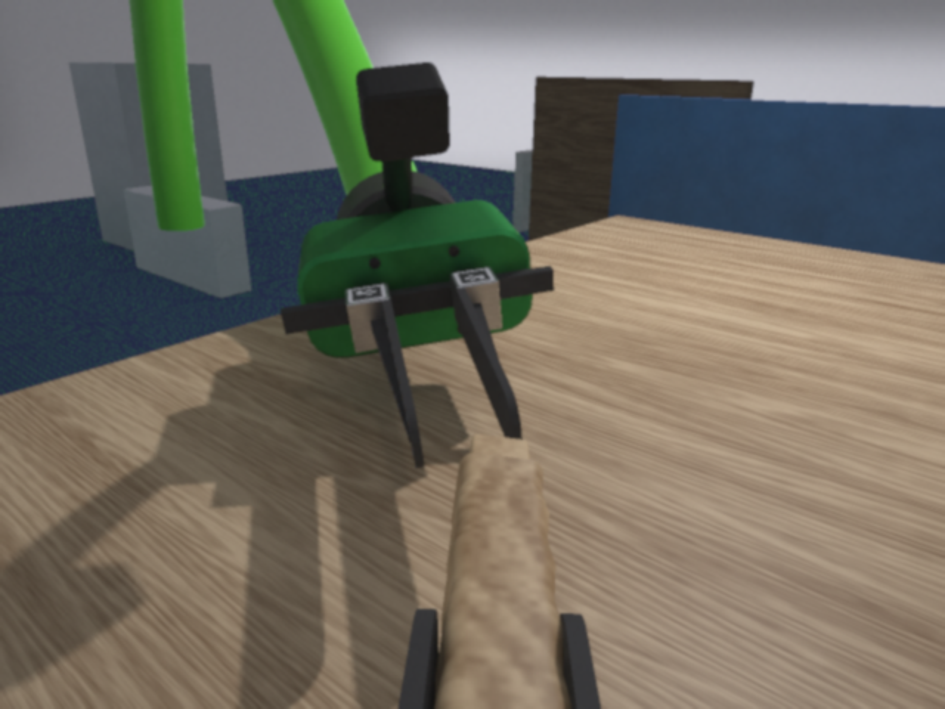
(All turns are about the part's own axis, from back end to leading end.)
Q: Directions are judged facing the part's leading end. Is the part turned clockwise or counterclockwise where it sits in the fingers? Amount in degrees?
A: 7° counterclockwise
